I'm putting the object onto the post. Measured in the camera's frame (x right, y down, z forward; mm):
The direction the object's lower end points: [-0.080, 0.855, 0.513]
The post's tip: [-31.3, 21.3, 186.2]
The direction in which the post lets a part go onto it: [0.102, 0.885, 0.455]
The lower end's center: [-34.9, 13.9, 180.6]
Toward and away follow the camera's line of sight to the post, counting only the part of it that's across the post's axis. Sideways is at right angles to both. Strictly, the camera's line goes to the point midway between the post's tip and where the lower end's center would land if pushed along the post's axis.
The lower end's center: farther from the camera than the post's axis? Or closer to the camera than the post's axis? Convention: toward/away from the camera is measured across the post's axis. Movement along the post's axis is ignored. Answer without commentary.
Closer

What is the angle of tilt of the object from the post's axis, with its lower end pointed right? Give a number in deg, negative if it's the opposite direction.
-9

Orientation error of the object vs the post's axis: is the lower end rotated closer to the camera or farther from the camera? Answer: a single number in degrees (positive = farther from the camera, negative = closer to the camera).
6

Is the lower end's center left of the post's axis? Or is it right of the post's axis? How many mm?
3.0 mm left
